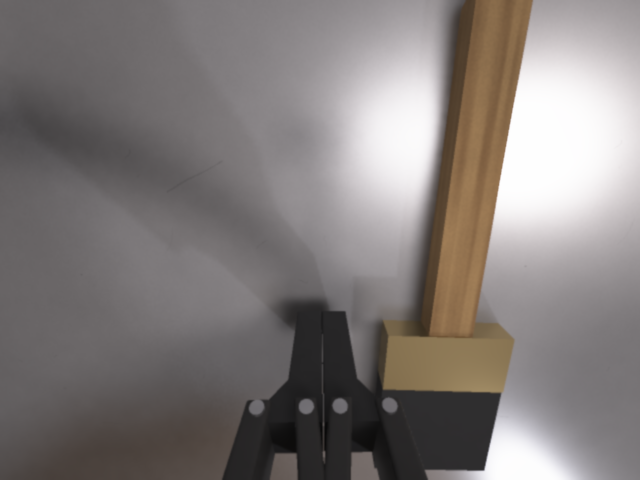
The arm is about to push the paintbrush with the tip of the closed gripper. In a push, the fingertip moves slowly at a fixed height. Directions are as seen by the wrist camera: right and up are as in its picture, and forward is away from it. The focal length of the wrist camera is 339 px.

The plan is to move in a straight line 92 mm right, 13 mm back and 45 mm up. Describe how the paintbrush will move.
It slides, and turns clockwise by about 25° (seen from above).

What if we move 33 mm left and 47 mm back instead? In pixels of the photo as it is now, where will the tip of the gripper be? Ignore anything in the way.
(207, 372)

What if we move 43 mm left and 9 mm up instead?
(218, 308)
